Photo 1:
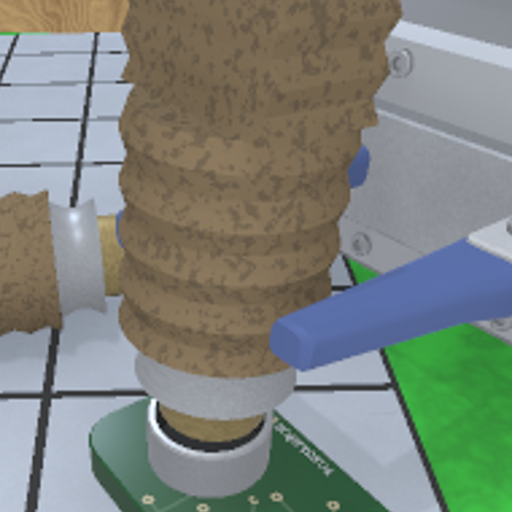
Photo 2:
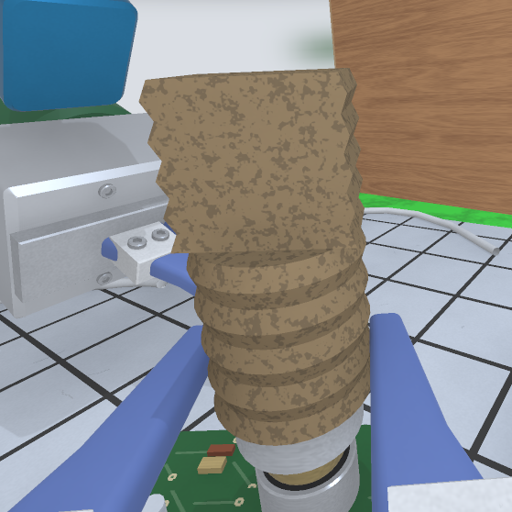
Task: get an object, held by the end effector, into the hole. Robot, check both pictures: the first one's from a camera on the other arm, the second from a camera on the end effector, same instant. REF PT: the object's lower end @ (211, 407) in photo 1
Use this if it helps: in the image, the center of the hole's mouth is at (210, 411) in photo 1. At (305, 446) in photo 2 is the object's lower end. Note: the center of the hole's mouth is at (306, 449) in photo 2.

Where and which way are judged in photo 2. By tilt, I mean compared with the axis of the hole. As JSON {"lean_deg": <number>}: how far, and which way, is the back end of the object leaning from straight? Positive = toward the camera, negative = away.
{"lean_deg": 4}
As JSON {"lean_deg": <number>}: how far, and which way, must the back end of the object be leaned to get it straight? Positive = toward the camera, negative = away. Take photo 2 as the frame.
{"lean_deg": -4}
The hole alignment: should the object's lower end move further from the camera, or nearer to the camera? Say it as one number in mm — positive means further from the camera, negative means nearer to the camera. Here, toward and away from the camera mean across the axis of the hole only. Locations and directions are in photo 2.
0
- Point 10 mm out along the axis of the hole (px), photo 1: (212, 366)
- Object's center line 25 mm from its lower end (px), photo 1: (224, 276)
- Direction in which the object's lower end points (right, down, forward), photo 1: [-0.04, 0.79, 0.61]
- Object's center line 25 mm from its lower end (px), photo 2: (293, 348)
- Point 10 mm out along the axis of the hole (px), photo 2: (301, 410)
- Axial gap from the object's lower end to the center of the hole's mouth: 1 mm
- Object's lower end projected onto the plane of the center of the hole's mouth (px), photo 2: (305, 450)
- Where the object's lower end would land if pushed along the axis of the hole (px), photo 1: (211, 411)
